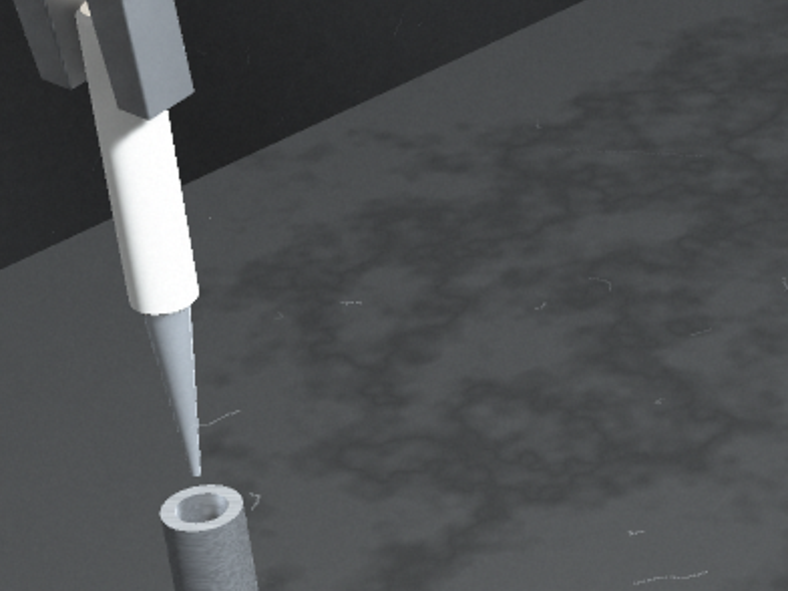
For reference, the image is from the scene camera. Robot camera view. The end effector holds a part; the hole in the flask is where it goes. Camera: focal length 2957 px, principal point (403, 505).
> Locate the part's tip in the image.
(196, 474)
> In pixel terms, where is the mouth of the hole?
(201, 507)
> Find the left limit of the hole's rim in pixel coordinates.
(174, 512)
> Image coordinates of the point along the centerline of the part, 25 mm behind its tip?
(173, 349)
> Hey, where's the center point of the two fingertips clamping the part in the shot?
(116, 84)
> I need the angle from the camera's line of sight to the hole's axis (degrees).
58
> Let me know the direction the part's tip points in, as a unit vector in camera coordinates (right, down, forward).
[0.11, 0.83, 0.54]
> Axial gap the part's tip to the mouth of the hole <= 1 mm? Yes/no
No
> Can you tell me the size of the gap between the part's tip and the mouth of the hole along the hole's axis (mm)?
7.5
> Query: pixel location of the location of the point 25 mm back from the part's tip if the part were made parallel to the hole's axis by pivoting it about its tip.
(173, 350)
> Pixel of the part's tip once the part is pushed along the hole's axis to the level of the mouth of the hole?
(202, 510)
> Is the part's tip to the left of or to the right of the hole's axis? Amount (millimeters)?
0.2 mm right
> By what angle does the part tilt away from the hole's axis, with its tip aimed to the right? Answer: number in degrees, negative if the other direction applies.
0
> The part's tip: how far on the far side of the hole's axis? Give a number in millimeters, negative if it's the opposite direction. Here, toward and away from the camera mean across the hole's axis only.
-0.8
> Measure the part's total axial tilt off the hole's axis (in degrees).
0
